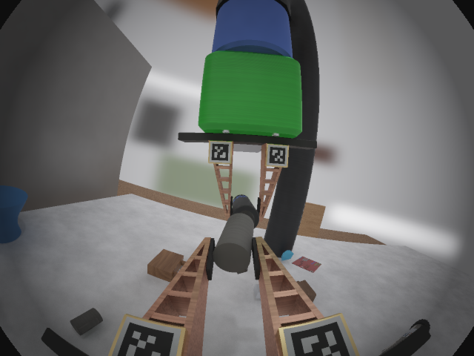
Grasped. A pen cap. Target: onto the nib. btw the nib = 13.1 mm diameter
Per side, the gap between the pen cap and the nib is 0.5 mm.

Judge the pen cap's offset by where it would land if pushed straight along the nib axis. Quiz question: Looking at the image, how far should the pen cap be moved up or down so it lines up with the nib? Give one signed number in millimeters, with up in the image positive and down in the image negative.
-3.1 mm

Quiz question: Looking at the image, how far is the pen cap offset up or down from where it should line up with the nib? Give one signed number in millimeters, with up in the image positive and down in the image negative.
+3.1 mm

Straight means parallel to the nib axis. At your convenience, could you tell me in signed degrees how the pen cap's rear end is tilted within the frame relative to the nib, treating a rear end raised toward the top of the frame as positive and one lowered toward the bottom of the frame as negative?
-11.4°

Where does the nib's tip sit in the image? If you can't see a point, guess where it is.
(247, 224)

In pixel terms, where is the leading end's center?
(240, 225)

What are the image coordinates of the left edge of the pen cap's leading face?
(226, 224)

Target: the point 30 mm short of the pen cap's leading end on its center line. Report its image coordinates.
(231, 257)

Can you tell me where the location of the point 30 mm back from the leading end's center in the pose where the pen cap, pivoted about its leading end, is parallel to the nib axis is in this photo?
(242, 245)

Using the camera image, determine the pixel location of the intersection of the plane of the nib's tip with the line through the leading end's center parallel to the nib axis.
(239, 220)

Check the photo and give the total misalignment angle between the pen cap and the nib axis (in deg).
14.3 deg
